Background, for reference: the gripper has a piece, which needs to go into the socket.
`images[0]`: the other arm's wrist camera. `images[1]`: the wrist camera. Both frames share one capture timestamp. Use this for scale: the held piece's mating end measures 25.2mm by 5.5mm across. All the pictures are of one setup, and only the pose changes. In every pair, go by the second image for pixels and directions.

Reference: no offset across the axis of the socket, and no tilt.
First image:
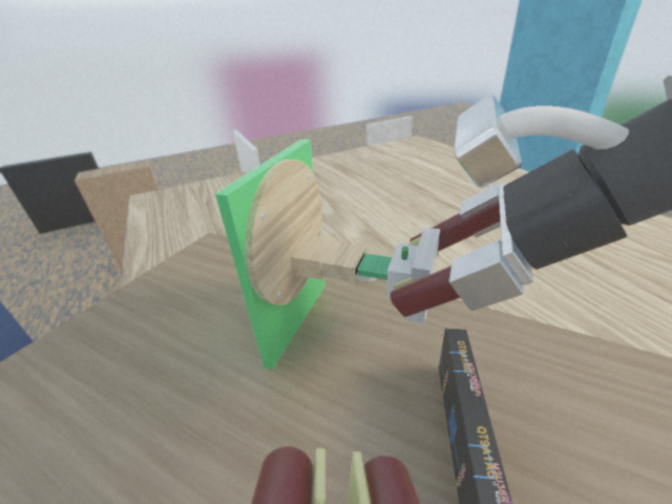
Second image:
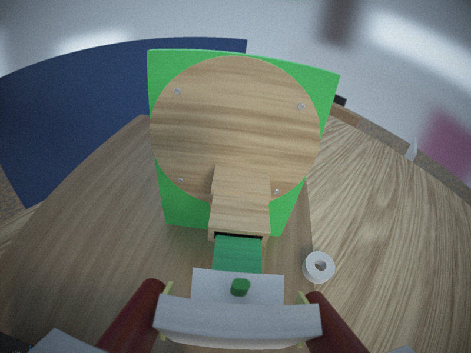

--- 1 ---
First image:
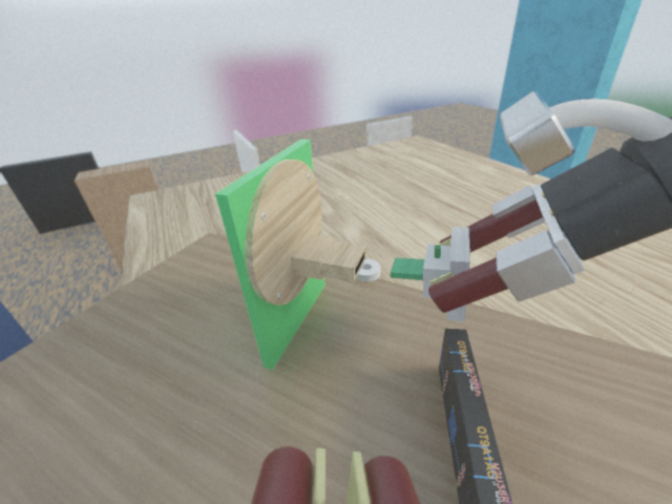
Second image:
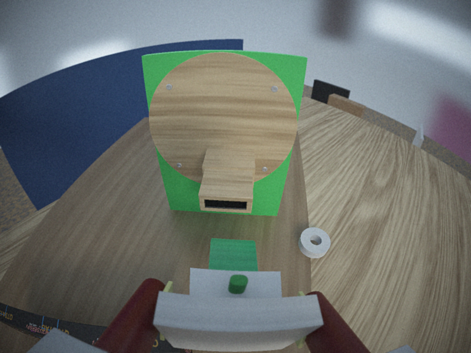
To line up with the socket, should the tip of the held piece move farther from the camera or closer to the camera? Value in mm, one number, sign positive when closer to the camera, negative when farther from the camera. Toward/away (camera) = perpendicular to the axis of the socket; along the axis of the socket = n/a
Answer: 2.8
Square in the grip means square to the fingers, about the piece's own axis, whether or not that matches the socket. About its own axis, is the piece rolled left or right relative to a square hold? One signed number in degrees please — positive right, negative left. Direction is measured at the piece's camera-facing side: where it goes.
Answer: 0
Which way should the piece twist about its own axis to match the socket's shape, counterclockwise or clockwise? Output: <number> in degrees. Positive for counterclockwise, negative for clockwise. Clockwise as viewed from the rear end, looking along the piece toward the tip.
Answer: 5
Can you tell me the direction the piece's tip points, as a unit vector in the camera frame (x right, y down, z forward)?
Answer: [-0.02, -0.57, 0.82]
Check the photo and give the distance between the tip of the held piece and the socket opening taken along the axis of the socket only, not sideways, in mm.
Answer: 26.6 mm

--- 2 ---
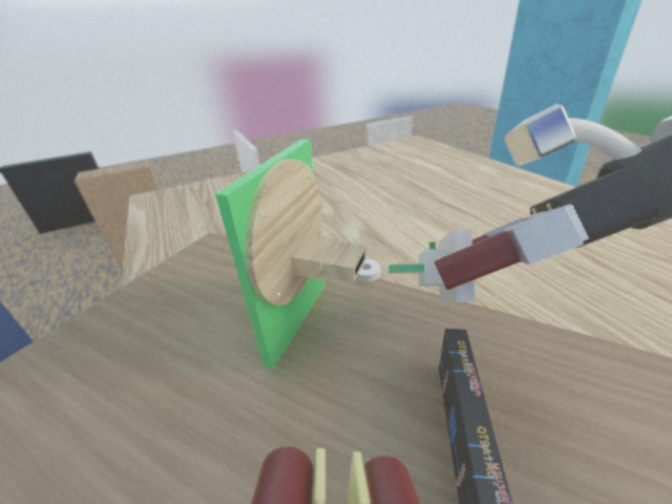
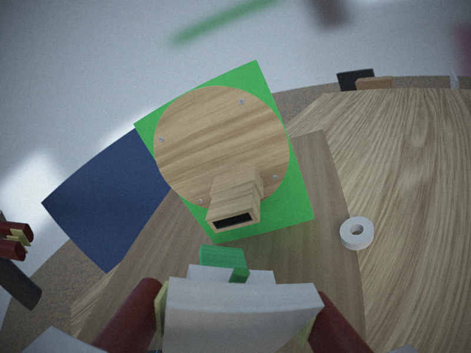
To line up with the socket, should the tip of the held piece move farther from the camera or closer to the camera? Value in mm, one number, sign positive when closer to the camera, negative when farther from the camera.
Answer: 0.6
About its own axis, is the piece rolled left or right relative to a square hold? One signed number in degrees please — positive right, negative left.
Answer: 9
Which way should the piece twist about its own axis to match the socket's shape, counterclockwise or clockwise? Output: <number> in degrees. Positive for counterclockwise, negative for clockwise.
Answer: 41
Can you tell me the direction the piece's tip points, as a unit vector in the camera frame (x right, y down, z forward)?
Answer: [-0.15, -0.41, 0.90]
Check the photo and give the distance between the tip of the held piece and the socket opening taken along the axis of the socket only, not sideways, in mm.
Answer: 25.1 mm

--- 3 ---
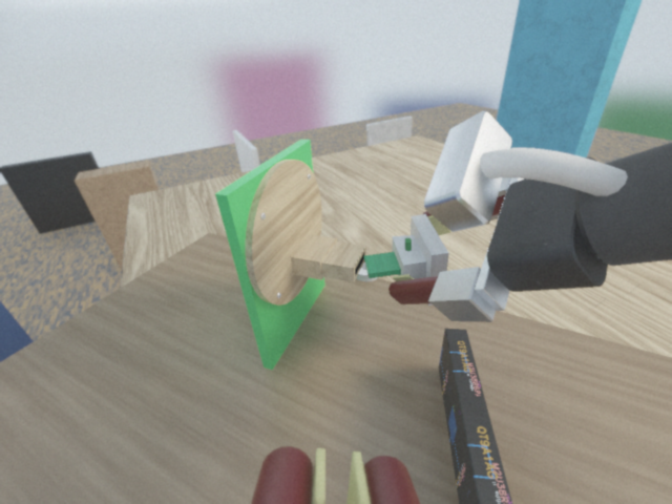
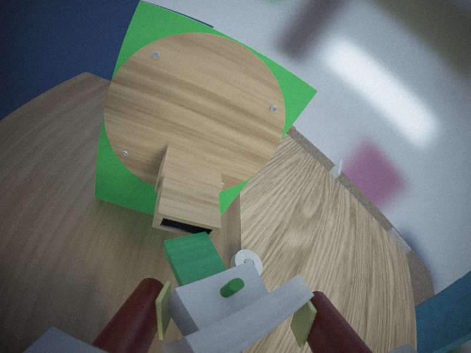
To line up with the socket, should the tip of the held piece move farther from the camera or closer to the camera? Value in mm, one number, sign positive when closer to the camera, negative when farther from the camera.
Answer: 2.2
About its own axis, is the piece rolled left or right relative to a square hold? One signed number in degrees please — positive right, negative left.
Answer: 23
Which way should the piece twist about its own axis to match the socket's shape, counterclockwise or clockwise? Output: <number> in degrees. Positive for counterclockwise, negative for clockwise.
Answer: -3
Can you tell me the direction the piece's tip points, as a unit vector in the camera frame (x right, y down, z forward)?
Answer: [-0.50, -0.70, 0.52]
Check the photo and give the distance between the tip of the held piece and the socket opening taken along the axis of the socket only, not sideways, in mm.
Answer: 5.3 mm
